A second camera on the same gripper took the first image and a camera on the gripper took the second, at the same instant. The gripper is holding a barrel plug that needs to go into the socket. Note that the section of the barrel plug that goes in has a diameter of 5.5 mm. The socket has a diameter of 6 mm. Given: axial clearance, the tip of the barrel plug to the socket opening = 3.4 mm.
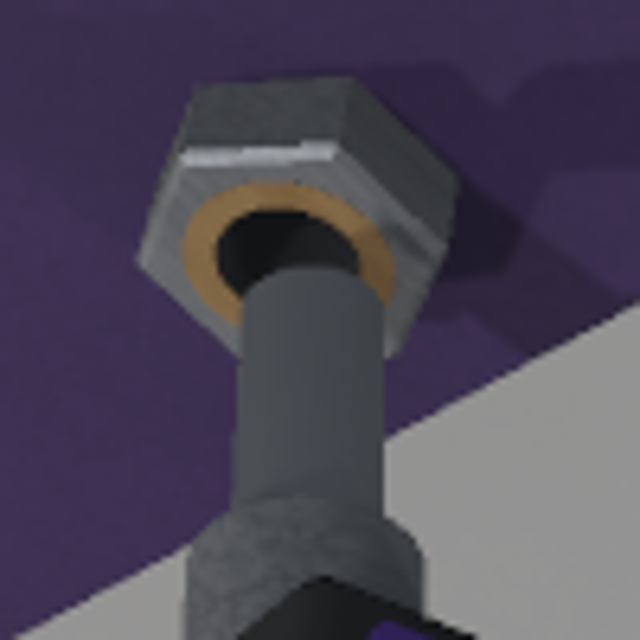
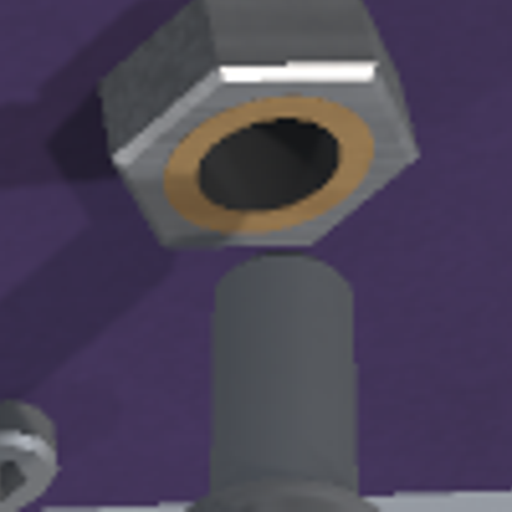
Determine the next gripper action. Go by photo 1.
Swing the barrel plug's tail end 9° to the left and 6° nearer to the camera, pivoting on its leading end. Move the barrel plug 1 mm to the left and 2 mm further from the camera. Then push it straight in.
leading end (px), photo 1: (313, 293)
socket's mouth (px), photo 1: (288, 263)
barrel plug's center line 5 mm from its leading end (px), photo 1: (310, 413)
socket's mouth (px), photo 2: (268, 165)
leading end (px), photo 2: (283, 280)
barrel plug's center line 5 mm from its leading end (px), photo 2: (283, 396)
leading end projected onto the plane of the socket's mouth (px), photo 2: (267, 206)
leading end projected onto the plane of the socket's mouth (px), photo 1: (327, 226)

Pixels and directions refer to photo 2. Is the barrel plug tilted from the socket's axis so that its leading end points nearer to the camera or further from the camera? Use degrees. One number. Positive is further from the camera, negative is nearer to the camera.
+3
